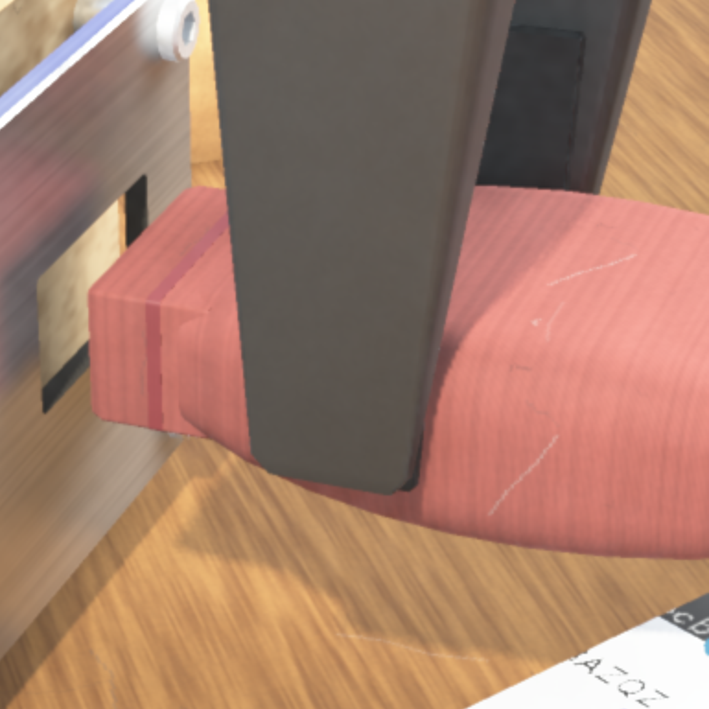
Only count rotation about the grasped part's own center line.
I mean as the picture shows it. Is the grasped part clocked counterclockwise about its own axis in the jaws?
yes
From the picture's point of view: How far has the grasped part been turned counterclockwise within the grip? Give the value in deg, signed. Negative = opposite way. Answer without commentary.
13
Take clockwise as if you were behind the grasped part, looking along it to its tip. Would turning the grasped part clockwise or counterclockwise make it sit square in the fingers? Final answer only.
clockwise
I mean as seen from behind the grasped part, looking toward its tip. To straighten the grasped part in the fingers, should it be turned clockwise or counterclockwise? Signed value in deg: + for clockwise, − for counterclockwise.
13
